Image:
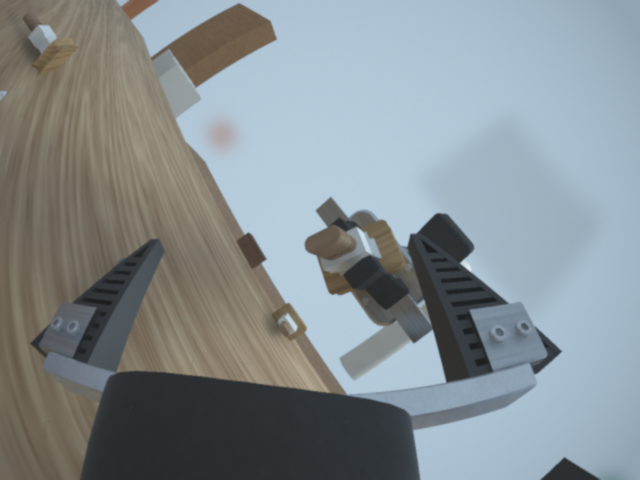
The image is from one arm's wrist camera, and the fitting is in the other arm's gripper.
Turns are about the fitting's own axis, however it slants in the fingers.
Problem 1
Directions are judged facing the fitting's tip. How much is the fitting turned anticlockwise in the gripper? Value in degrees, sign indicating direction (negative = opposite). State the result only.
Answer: -16.2
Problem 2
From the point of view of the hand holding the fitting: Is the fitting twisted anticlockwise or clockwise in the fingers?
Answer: Anticlockwise
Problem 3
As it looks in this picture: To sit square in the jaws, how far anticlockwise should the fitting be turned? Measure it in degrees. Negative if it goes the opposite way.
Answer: 16.2
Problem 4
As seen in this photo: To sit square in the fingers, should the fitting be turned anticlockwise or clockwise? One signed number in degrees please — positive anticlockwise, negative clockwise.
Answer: 16.2
